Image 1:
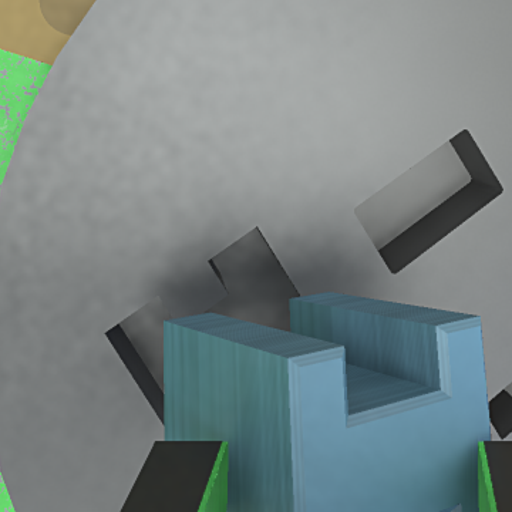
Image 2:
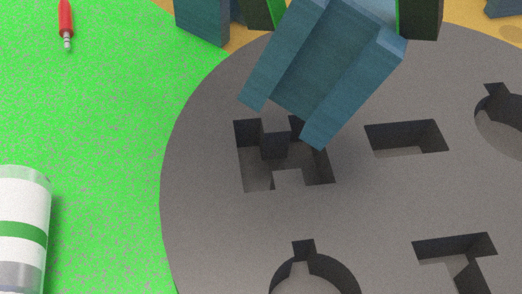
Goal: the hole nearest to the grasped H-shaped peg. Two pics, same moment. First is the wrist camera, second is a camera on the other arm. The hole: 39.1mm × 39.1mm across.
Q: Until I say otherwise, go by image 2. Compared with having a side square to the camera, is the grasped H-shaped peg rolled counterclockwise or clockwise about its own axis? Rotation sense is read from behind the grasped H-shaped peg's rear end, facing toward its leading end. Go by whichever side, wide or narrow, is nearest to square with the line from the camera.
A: Counterclockwise
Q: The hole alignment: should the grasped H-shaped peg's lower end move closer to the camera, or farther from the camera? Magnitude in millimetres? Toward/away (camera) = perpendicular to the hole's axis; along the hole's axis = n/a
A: Closer, 0.3 mm
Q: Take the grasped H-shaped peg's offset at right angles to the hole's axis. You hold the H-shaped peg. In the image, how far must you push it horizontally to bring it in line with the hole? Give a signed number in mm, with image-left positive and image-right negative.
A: +1.1 mm
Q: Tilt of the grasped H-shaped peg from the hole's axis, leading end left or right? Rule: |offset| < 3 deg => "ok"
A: Left
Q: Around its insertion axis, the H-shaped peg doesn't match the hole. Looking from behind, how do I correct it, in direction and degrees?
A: Counter-clockwise by 32°
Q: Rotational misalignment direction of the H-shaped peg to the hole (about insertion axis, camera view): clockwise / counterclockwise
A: clockwise
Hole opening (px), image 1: [228, 350]
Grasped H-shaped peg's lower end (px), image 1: [251, 402]
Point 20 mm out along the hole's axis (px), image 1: [238, 381]
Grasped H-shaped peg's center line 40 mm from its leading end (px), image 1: [367, 451]
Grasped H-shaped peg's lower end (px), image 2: [292, 98]
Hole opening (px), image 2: [282, 150]
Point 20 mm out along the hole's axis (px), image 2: [286, 120]
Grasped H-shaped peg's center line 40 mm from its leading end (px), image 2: [348, 19]
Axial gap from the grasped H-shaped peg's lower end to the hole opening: 33.2 mm
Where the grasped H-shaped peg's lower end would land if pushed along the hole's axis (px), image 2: [284, 149]
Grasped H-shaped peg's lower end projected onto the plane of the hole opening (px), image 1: [232, 346]
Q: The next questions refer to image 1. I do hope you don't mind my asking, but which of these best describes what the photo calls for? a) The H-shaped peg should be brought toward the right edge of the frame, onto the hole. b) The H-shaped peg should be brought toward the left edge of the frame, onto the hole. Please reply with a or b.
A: b
